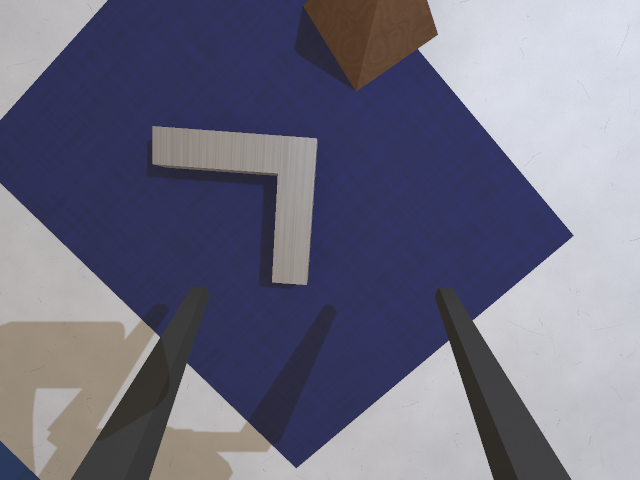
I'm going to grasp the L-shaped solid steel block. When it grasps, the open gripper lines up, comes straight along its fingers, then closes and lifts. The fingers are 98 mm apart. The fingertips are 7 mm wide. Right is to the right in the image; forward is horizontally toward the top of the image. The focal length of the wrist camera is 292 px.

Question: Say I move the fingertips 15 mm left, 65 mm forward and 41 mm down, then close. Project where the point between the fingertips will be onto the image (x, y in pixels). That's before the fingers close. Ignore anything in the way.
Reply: (293, 151)

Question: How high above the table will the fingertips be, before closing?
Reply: 25 mm

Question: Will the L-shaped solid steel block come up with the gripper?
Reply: No

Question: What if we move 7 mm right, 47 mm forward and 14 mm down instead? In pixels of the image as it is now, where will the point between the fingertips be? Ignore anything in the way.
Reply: (337, 182)

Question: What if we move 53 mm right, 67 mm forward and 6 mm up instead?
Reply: (463, 124)
